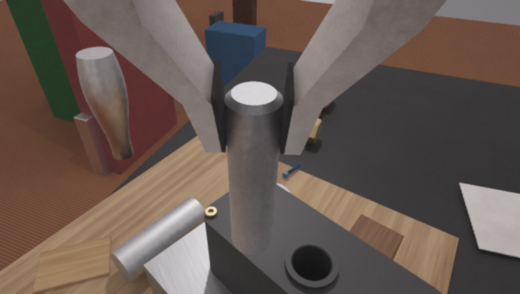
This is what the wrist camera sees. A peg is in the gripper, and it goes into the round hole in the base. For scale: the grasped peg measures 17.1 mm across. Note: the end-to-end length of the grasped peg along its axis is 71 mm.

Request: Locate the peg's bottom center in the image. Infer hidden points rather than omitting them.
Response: (252, 239)

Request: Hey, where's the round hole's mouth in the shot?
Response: (311, 261)

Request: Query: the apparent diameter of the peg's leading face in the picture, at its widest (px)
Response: 31 px

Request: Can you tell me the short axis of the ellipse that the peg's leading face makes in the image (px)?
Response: 26 px

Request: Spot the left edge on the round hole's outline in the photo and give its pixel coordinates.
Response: (292, 259)

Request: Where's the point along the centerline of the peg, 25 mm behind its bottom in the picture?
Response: (252, 199)

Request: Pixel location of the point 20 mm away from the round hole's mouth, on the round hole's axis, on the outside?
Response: (317, 233)

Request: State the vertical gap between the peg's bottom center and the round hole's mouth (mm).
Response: 14.0 mm

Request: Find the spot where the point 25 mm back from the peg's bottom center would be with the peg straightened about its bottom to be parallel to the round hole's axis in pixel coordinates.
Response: (252, 197)

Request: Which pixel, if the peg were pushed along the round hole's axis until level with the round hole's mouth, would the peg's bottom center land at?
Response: (251, 258)

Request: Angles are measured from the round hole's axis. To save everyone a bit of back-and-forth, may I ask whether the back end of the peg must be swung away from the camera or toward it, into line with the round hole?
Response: Away

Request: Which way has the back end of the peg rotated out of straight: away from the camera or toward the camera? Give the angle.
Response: Toward the camera, 2°

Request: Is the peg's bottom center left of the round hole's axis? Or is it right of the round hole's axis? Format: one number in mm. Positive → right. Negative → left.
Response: -26.7
